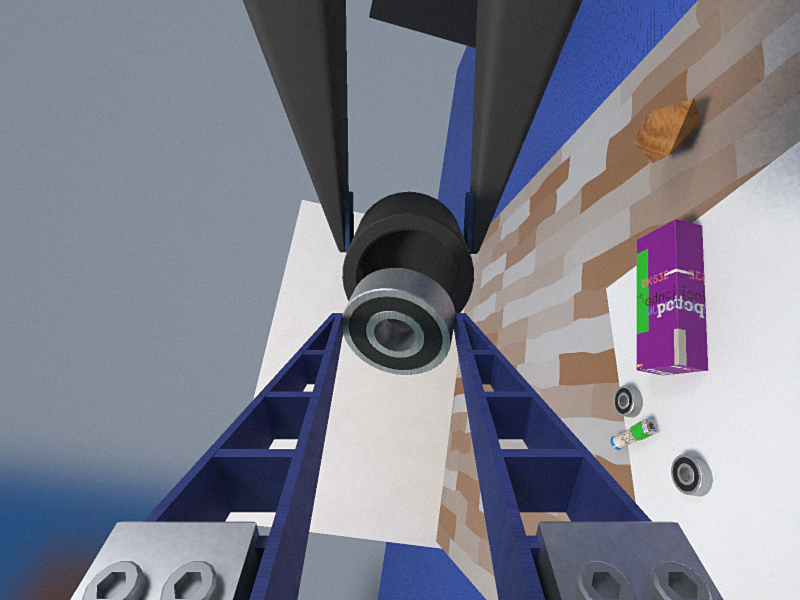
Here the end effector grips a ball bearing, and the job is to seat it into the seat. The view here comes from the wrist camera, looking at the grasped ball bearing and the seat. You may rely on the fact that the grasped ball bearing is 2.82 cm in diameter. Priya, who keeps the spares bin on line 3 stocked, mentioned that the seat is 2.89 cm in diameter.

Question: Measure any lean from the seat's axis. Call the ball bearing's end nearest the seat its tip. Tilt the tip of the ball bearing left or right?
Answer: Left
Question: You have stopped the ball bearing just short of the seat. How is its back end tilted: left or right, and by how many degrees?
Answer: Left, 11°
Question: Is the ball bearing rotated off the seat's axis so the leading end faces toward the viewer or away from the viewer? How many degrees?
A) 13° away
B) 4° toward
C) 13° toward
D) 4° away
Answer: C
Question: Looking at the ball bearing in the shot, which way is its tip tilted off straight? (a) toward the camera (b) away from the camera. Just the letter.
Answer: a
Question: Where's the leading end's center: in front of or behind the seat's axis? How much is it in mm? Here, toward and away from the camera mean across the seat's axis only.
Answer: behind, 4.3 mm
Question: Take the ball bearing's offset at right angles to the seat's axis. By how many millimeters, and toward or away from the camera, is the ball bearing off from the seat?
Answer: 4.3 mm away from the camera.
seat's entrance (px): (408,279)
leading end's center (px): (402,312)
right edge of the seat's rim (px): (457,280)
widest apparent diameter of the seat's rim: 99 px
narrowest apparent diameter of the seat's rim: 92 px
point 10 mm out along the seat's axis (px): (407,293)
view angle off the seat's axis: 22°
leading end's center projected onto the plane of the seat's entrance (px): (403,292)
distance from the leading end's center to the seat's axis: 4.5 mm
